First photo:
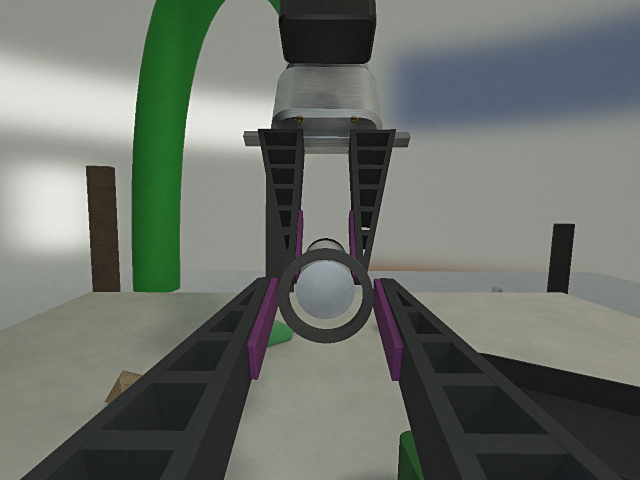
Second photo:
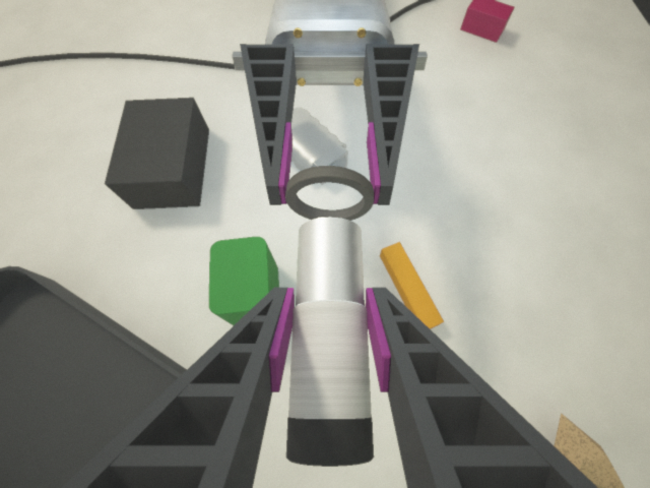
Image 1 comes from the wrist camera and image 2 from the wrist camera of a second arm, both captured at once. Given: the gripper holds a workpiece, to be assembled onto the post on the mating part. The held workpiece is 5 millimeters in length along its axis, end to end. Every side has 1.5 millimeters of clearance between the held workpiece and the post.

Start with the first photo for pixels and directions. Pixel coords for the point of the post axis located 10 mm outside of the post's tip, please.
(325, 298)

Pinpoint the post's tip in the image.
(325, 290)

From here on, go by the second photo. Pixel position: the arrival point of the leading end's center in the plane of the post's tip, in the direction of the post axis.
(329, 229)

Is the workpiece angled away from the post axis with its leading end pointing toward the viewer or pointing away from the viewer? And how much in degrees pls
0°

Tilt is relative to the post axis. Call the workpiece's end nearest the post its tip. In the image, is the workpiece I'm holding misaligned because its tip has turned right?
No

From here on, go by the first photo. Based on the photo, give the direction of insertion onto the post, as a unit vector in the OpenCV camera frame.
[0.00, -0.13, 0.99]

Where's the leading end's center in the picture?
(325, 293)

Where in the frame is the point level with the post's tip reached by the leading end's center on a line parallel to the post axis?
(325, 285)

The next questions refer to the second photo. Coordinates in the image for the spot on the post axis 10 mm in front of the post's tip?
(329, 209)

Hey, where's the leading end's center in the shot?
(329, 202)

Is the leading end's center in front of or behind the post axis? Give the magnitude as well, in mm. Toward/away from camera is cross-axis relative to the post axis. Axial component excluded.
in front, 2 mm

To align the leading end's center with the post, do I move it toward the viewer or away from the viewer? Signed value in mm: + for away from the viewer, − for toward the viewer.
2

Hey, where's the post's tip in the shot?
(329, 232)

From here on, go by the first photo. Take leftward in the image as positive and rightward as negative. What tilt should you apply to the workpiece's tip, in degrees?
2°

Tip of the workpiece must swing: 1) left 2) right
1
